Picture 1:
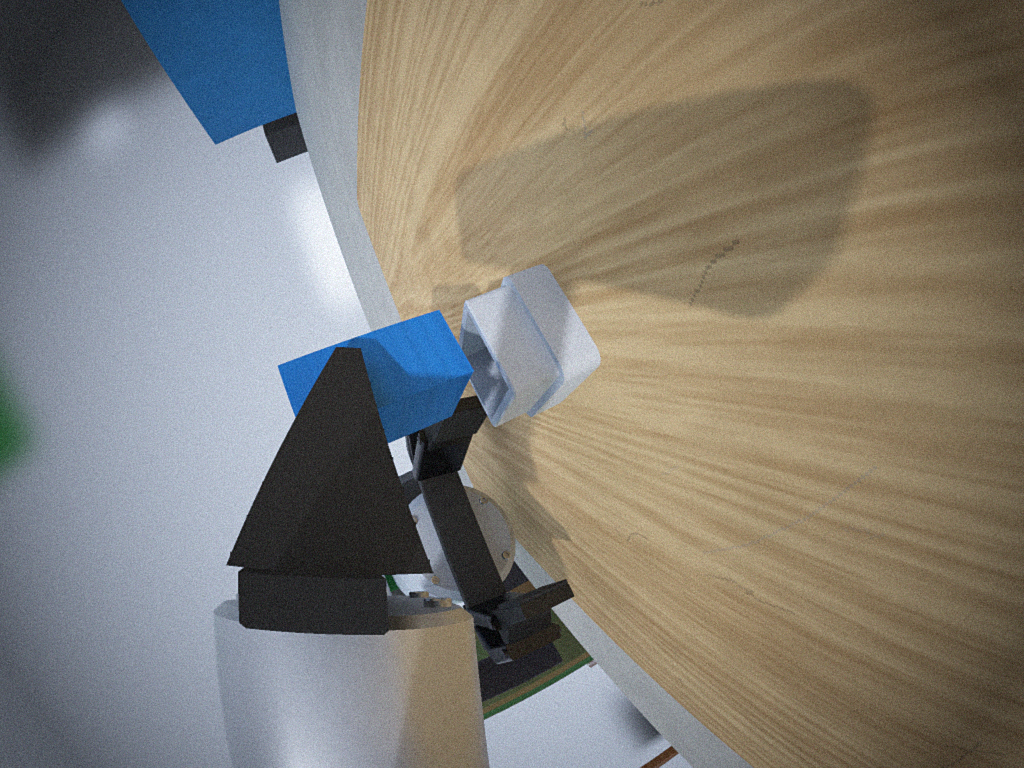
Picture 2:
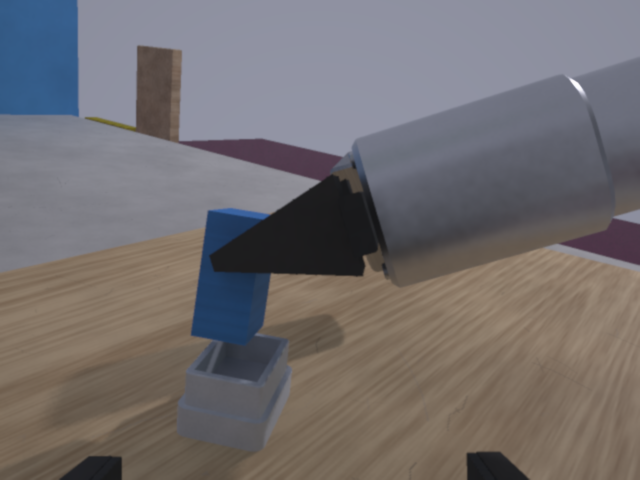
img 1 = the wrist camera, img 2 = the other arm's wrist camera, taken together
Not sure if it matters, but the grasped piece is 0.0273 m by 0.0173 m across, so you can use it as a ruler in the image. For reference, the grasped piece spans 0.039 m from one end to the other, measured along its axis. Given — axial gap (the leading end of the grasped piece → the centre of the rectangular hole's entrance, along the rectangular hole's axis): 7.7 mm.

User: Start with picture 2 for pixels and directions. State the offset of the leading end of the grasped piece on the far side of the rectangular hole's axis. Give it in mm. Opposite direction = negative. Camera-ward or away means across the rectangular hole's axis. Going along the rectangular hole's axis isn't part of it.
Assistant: 1.6

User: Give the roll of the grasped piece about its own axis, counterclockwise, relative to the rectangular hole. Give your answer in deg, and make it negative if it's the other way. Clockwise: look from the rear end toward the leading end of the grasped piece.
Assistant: 4

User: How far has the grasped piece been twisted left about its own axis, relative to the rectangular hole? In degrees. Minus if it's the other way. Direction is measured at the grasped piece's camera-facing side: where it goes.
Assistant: -4

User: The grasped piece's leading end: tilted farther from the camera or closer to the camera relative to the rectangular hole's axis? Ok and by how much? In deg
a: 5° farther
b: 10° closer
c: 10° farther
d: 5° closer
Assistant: b

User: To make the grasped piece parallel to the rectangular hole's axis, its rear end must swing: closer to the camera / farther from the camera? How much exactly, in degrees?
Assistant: 10° closer

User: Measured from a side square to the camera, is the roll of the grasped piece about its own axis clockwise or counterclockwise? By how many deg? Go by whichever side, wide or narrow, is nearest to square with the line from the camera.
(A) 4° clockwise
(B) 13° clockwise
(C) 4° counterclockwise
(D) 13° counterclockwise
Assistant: B

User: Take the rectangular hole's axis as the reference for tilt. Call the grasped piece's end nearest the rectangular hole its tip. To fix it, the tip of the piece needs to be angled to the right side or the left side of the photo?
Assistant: It needs to be angled to the right side.

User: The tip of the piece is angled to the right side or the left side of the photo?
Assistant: It is angled to the left side.
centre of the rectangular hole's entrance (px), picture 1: [480, 371]
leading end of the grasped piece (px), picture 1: [445, 367]
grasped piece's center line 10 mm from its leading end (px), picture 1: [410, 380]
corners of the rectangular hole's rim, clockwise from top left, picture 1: [467, 311], [508, 388], [491, 419], [460, 359]
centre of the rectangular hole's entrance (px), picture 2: [241, 354]
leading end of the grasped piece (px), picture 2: [229, 330]
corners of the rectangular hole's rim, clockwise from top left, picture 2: [227, 330], [282, 340], [257, 382], [194, 369]
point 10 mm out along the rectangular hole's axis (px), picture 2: [243, 326]
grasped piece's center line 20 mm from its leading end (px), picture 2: [237, 270]
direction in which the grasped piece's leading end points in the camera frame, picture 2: [-0.15, 0.98, 0.10]
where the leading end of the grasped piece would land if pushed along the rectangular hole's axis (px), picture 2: [227, 351]
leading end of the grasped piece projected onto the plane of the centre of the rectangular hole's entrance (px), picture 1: [472, 355]
